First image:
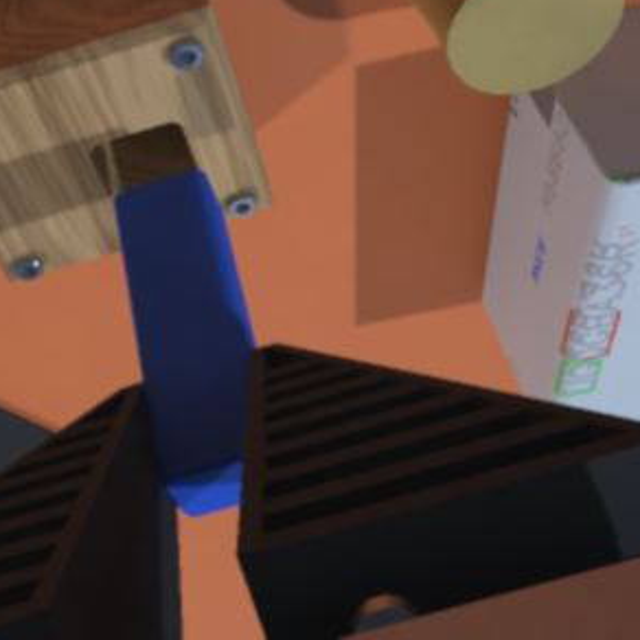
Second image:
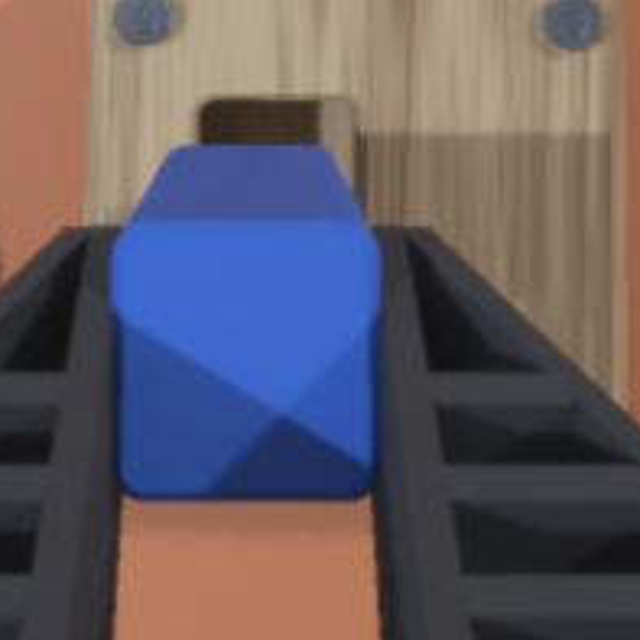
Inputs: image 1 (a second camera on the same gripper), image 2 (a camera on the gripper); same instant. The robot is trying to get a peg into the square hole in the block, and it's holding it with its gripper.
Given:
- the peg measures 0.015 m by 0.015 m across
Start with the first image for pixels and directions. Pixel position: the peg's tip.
[169, 205]
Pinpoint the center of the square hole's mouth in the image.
[147, 166]
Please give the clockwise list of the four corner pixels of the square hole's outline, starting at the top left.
[89, 149], [179, 121], [203, 181], [118, 207]
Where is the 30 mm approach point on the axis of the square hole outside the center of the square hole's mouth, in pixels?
[172, 312]
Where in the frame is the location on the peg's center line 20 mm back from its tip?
[191, 314]
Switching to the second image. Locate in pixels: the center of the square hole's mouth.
[277, 183]
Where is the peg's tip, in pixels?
[249, 234]
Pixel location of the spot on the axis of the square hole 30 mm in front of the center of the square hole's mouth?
[285, 271]
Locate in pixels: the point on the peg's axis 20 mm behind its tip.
[248, 277]
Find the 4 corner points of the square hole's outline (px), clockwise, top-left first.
[196, 99], [360, 101], [359, 268], [194, 266]
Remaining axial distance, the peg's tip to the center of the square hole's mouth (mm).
11.4 mm
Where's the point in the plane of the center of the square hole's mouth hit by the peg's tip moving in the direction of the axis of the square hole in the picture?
[249, 203]
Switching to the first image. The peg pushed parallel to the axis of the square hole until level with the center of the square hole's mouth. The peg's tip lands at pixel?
[159, 154]
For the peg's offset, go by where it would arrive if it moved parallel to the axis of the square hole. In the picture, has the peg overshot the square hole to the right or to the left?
It has overshot to the right.
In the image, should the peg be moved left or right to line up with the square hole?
Left
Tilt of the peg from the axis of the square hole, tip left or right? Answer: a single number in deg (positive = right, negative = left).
-1
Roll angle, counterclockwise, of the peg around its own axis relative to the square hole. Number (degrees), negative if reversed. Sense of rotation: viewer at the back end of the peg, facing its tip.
1
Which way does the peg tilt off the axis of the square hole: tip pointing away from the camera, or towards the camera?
Towards
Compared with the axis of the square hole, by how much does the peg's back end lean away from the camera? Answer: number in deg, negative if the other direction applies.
5
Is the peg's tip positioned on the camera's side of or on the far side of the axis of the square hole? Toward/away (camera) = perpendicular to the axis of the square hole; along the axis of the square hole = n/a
Camera's side
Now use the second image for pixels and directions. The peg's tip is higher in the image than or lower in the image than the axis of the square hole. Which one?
Lower
